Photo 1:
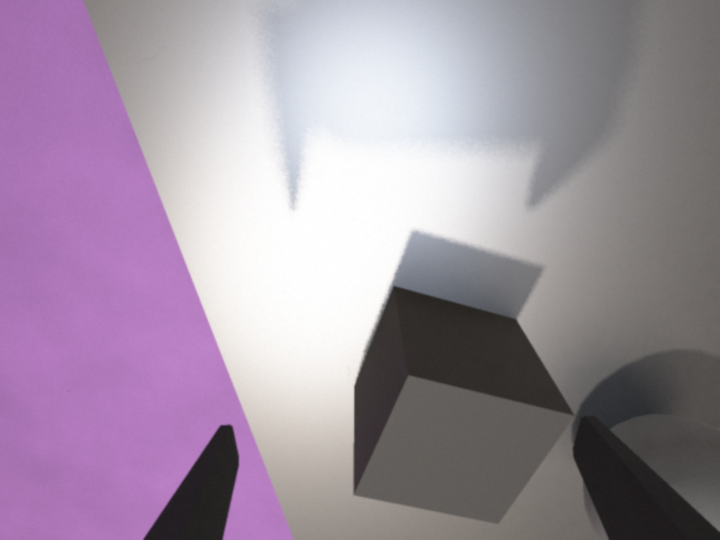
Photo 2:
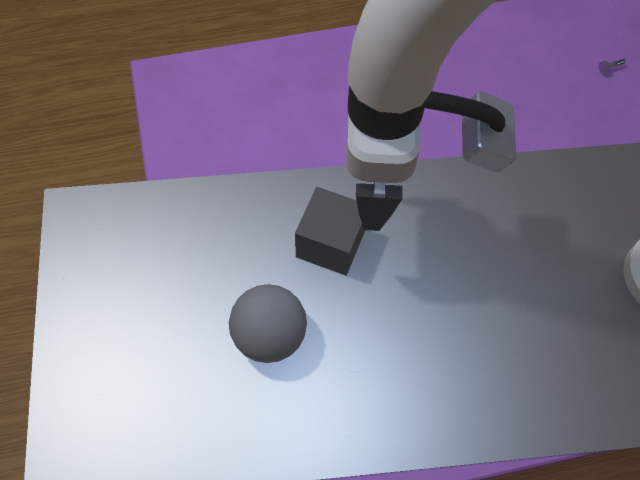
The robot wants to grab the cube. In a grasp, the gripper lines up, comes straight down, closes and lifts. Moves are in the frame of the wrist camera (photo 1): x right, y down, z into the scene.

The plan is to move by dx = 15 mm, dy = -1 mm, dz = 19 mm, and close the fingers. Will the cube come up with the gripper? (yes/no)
no
